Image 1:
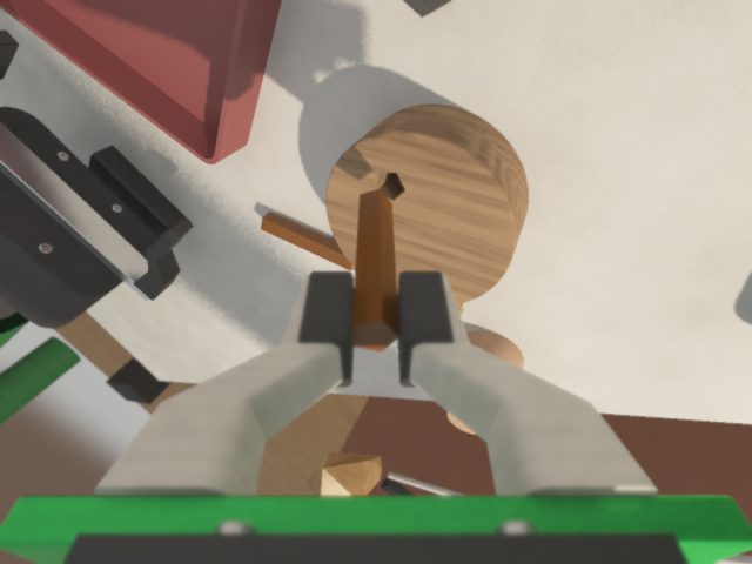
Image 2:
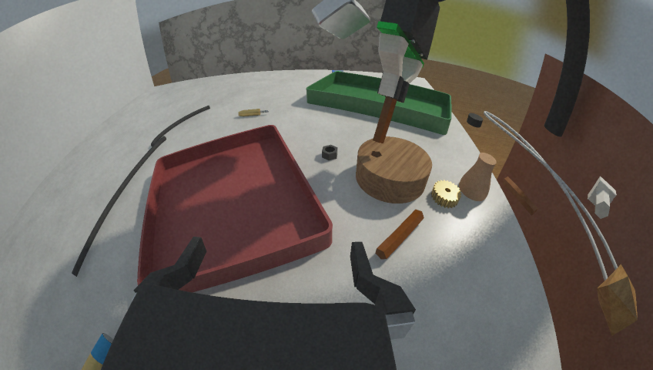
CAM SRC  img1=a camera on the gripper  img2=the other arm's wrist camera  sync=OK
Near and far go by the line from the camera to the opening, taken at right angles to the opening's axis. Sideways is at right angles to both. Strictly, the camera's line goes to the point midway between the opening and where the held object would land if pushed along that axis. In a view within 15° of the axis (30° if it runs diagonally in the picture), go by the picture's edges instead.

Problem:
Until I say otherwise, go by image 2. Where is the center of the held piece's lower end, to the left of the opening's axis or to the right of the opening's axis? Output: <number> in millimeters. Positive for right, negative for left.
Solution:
-0.4

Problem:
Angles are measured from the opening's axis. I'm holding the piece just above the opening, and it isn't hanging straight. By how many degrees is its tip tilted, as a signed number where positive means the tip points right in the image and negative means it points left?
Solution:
-10°

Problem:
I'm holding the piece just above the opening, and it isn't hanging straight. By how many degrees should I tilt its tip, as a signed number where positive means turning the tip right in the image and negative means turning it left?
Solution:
10°

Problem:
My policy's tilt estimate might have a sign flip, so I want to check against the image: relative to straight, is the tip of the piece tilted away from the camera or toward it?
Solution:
The tip is tilted toward the camera.

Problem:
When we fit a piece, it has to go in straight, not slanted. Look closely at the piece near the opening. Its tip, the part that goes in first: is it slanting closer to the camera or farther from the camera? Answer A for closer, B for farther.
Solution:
A

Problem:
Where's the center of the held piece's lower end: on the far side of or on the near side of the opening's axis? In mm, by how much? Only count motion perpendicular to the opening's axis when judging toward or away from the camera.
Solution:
far side, 0.7 mm

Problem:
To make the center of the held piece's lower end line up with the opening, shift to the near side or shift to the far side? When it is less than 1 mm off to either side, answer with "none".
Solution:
none

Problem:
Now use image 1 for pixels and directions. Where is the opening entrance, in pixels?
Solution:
[390, 185]

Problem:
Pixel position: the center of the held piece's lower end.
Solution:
[374, 203]

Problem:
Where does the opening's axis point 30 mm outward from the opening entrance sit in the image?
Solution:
[347, 233]

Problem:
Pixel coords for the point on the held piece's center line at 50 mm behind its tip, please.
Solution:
[373, 328]

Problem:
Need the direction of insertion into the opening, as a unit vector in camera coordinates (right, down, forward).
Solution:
[0.42, -0.62, 0.66]

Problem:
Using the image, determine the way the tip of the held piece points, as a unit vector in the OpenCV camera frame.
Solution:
[0.00, -0.68, 0.73]

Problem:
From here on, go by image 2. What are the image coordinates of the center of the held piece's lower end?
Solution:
[377, 141]

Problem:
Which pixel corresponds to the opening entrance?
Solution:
[376, 154]

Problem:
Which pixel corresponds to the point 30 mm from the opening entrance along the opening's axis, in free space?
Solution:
[380, 125]

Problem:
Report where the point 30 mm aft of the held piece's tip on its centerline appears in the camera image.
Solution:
[387, 109]

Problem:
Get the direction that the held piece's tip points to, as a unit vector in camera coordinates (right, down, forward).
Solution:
[-0.25, 0.90, 0.36]

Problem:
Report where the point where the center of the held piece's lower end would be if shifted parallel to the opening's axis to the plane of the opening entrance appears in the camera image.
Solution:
[375, 153]

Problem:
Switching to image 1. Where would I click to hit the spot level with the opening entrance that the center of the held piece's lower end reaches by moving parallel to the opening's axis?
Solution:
[391, 184]

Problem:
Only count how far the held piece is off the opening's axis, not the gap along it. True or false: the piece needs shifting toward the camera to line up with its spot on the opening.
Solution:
False

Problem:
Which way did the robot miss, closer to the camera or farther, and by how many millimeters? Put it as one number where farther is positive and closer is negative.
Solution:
-0.8 mm
